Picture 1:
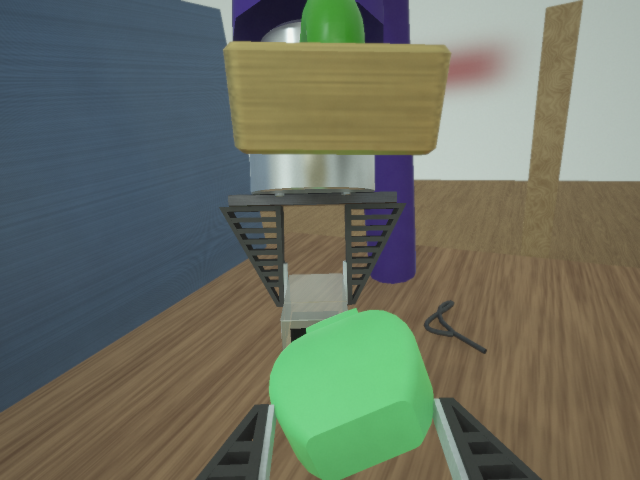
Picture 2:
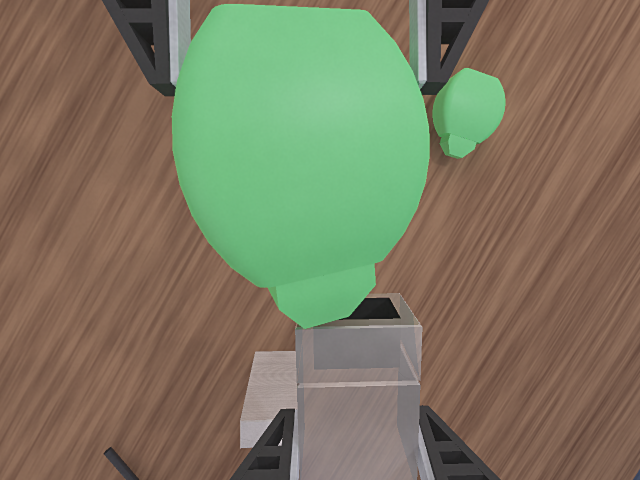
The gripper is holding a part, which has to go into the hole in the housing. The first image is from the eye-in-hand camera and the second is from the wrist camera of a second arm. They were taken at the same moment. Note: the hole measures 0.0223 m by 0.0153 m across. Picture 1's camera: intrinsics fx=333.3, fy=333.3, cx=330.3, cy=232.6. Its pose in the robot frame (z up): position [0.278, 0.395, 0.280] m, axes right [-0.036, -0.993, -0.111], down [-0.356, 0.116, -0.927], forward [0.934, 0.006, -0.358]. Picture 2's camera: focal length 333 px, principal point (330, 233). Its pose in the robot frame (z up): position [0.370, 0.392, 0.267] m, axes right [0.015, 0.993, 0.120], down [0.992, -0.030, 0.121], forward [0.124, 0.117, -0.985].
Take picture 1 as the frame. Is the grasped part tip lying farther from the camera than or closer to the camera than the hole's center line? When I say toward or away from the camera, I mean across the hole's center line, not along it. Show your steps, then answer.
Picture 1: leading end at (335, 323), hole at (315, 342)
Picture 2: leading end at (321, 315), hole at (354, 307)
Let g be the gap along the axis, d the offset away from picture 1's camera, and s the offset to the right in picture 1
s ≈ 8.9 mm
In picture 1 it looks -7.7 mm out along the axis: 0.6 g + 0.8 d - 0.04 s = -7.7
In picture 2 it looks -1.9 mm out along the axis: 0.93 g + 0.37 d - 0.04 s = -1.9
Solving: g = 2.8 mm, d = -11.3 mm
So: Closer

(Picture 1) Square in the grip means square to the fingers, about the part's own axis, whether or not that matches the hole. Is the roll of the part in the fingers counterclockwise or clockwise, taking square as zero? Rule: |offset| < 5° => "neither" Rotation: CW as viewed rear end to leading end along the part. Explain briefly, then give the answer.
Across its leading end, its midline runs from (323, 328) to (346, 319)
Square in the fingers, that would run from (322, 324) to (347, 322)
So it's rolled about 20° counterclockwise
So: Counterclockwise

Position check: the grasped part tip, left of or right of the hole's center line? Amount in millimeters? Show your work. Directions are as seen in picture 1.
Leading end at (335, 323), hole at (315, 342)
Gap along the axis ≈ 2.8 mm
Pushed straight in, it lands at (334, 320)
Its miss has a component of 19.7 px right
Scale that way ≈ 2.22 px/mm
Offset = 19.7 / 2.22 = 8.9 mm
So: 8.9 mm right

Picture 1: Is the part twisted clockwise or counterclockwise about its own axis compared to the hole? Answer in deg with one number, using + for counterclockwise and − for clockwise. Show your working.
Across its leading end, its midline runs from (323, 328) to (346, 319)
Matched to the hole, that would run from (322, 324) to (347, 322)
So it's rolled about 20° counterclockwise
So: 20

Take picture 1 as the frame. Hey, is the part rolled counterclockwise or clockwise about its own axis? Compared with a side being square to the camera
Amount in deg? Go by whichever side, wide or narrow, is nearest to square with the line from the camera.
7° counterclockwise

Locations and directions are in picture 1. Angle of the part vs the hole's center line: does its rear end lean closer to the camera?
Yes

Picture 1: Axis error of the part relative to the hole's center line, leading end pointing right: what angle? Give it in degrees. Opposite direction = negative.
-5

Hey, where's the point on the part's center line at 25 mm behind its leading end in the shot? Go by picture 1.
(343, 357)

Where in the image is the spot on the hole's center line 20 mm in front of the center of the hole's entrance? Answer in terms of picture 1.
(315, 373)

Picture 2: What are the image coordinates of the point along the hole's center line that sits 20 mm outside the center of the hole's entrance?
(354, 236)

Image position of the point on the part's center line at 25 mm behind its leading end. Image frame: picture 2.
(310, 213)

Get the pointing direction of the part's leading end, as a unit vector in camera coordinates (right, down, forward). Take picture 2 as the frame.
[0.09, 0.96, 0.25]

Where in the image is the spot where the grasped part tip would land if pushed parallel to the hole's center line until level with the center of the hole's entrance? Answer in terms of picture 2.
(322, 326)

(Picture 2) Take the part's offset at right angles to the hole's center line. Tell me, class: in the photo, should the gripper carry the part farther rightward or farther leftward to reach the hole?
It should carry it farther rightward.

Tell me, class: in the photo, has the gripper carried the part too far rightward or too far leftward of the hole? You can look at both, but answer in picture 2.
It has carried it too far leftward.
